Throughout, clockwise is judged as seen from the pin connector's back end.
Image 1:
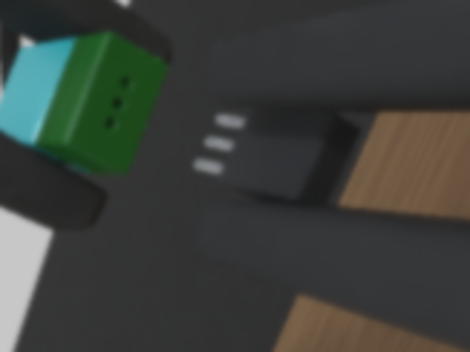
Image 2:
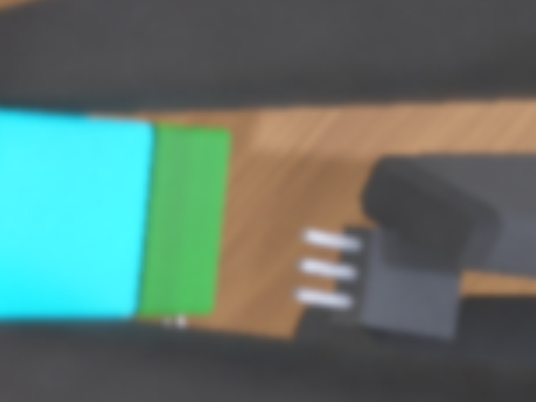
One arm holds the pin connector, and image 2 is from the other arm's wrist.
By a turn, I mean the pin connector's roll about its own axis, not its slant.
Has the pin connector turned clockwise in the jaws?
yes
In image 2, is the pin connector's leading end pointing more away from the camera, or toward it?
toward
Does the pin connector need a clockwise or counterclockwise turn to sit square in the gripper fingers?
counterclockwise
